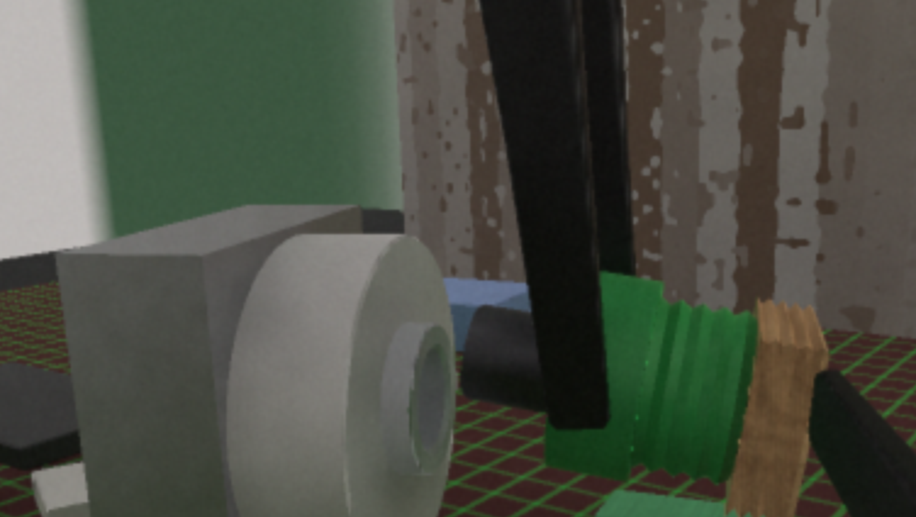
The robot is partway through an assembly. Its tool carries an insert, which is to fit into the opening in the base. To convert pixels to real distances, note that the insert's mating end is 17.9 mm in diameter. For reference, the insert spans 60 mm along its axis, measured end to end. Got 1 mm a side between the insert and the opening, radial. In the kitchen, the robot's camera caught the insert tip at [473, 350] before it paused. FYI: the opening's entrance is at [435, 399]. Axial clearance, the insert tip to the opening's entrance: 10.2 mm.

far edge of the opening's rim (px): [449, 398]
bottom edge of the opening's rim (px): [433, 449]
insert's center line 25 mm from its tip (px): [606, 375]
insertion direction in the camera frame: [-0.97, -0.03, 0.24]
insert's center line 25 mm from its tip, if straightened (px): [607, 355]
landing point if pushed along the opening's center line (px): [420, 349]
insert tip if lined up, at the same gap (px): [485, 401]
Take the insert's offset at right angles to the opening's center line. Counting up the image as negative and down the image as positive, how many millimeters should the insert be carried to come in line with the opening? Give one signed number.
+9.5 mm
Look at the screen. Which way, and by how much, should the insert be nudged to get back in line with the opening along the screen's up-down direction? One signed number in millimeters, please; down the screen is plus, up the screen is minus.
+9.5 mm
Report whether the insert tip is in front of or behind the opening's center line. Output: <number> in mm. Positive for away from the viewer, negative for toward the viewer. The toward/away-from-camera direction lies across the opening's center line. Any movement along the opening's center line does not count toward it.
-10.8
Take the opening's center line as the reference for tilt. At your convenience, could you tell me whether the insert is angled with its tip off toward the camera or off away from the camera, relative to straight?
Toward
